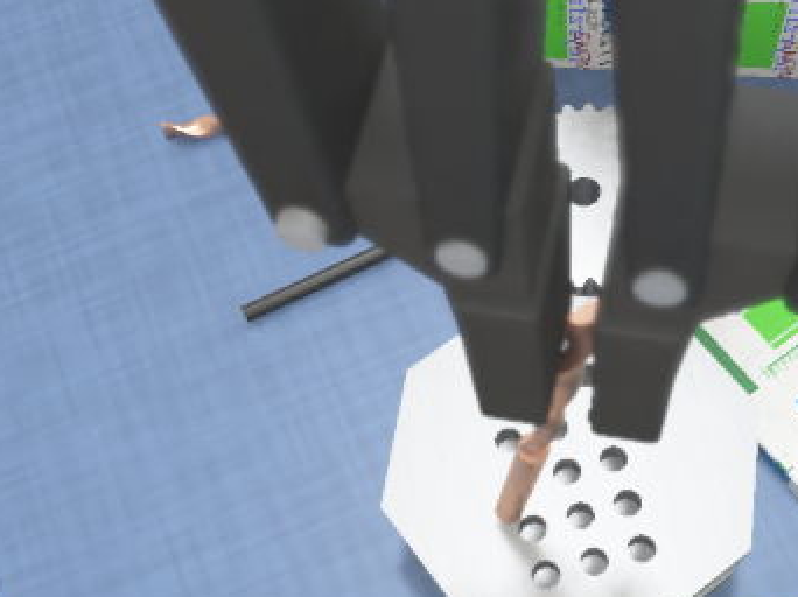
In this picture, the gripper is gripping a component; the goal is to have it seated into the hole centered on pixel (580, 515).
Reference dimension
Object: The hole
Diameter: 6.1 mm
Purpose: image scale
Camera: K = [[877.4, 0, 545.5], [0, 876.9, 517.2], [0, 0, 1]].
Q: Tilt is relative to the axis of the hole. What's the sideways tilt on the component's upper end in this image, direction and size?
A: Right, 11°
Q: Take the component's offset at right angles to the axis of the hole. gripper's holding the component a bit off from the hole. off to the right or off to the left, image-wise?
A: to the left
